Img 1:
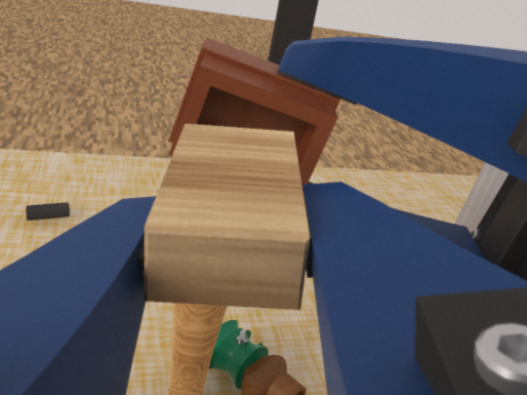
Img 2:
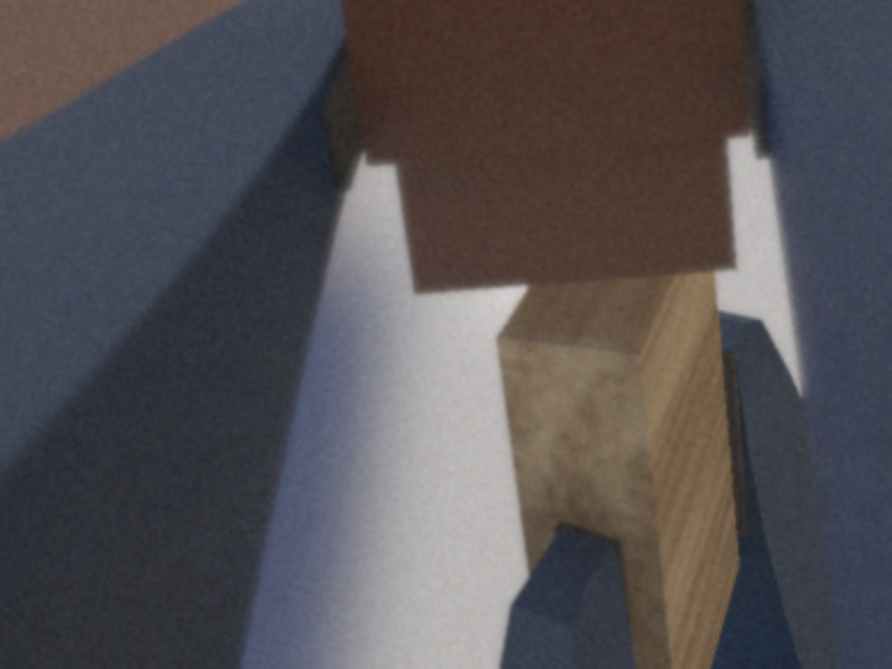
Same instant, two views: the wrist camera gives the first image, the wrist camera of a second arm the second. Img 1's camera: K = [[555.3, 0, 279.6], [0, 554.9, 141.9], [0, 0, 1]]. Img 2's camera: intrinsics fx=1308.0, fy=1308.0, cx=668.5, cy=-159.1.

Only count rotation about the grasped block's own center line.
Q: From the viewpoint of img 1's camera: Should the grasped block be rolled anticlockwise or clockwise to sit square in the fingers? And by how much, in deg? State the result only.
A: 9° anticlockwise

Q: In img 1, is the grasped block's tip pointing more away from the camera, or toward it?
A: Away

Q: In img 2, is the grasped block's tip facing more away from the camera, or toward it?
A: Toward
